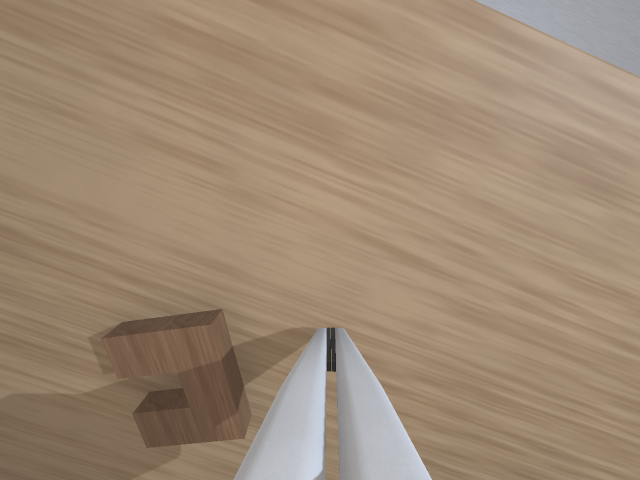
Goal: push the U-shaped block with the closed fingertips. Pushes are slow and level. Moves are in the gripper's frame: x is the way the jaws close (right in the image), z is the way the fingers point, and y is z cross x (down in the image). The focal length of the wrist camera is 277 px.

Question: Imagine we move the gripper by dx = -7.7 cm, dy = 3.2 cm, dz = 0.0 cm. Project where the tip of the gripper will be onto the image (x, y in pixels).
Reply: (196, 381)

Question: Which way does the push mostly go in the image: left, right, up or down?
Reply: left

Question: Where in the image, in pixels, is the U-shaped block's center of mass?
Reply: (188, 379)

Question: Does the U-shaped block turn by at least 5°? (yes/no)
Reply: no
